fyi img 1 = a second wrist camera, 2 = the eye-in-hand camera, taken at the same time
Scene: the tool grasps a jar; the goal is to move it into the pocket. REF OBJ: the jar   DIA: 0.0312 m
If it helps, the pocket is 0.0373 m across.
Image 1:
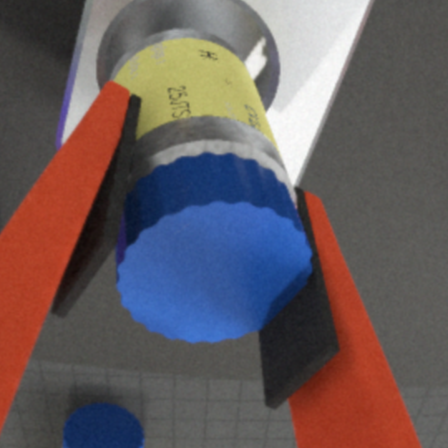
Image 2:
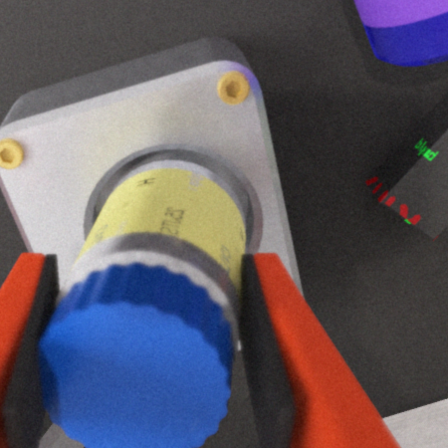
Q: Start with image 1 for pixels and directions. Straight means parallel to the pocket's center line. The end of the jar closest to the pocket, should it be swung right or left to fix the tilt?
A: It should be swung right.
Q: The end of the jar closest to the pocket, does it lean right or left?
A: It leans left.
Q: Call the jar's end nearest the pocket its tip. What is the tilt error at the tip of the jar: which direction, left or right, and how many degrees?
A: Left, 7°
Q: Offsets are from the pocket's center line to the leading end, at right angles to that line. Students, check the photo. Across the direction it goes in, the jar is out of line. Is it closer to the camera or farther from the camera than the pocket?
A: Farther
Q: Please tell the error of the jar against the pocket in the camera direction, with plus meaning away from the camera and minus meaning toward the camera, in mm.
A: +2.7 mm
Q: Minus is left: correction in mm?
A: 1.7 mm
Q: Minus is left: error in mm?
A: -1.7 mm
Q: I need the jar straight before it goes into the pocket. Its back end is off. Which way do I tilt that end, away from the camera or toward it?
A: Toward the camera.
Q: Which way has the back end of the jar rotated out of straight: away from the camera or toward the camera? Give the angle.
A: Away from the camera, 5°
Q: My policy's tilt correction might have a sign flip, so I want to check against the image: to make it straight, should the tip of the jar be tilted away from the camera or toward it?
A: The tip should be tilted away from the camera.
